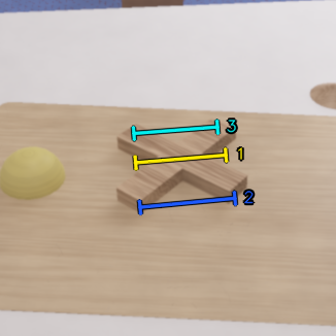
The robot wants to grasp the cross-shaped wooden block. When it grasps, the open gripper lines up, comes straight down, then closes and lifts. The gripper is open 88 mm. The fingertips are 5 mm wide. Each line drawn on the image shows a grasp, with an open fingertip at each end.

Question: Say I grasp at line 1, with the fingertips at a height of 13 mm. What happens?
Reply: It's held firmly, and lifts cleanly.
